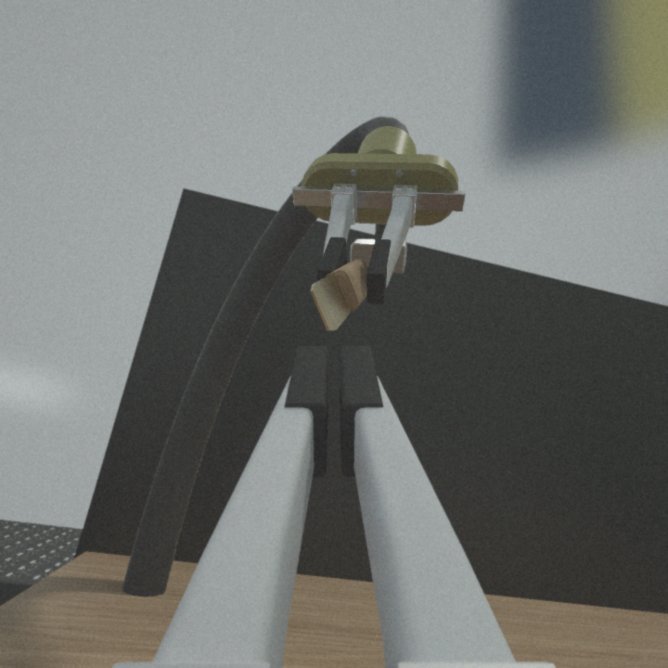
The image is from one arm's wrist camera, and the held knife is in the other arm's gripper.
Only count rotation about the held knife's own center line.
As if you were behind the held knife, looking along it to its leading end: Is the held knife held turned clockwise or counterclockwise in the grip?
clockwise
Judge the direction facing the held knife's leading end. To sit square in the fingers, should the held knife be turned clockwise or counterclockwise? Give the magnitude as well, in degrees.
26° clockwise
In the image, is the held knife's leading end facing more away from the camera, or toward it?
toward
